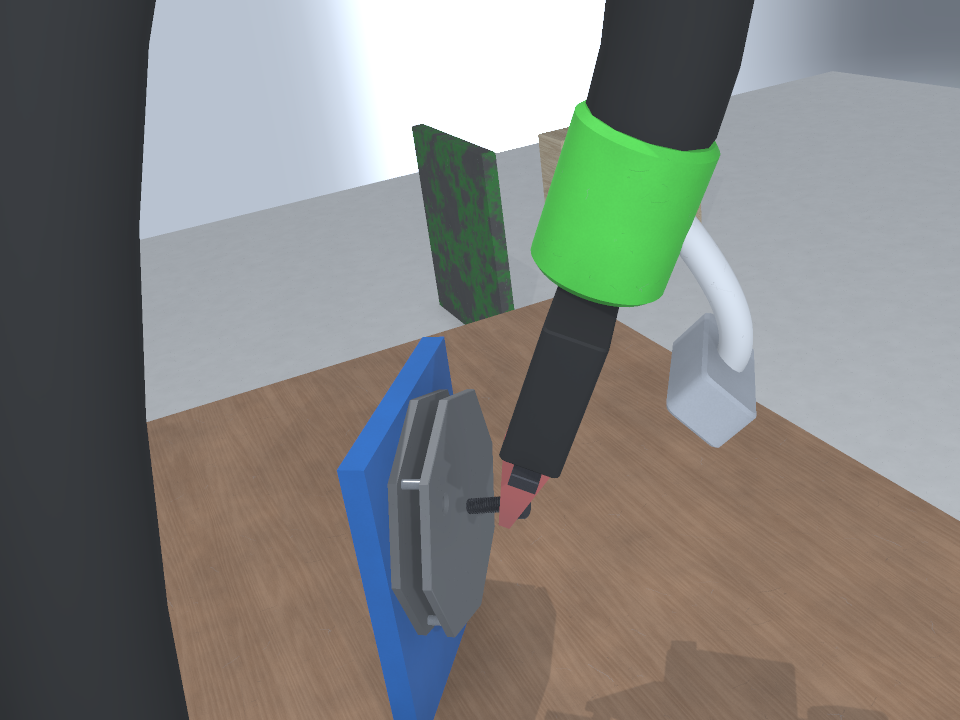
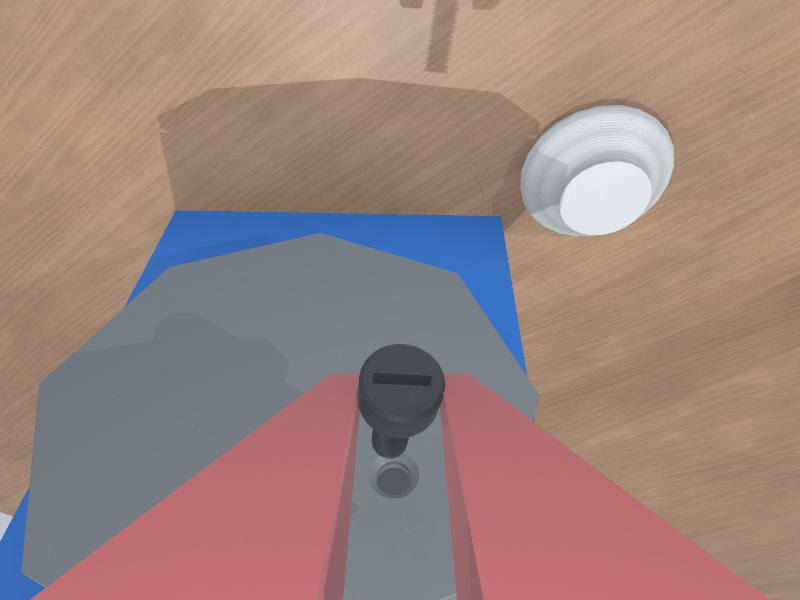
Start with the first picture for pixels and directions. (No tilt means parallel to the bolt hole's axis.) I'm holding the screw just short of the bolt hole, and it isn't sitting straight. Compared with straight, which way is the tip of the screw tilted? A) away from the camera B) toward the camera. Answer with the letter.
A
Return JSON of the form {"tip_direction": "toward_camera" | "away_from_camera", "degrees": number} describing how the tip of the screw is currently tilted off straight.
{"tip_direction": "away_from_camera", "degrees": 11}
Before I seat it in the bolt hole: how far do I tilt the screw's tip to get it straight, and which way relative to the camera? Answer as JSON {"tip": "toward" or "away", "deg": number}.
{"tip": "toward", "deg": 11}
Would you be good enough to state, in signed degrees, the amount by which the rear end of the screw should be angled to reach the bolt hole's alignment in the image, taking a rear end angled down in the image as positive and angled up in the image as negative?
+5°
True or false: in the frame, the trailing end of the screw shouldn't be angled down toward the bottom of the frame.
False
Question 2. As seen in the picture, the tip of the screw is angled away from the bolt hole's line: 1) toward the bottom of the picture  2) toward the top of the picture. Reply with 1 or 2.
1
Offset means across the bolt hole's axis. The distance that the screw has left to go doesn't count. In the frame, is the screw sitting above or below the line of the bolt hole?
Below
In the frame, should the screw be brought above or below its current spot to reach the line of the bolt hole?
Above
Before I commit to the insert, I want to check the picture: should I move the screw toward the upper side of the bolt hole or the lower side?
Move it toward the upper side in the picture.
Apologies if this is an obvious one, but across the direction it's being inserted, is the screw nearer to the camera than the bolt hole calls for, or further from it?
further
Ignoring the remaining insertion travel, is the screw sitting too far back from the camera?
Yes.
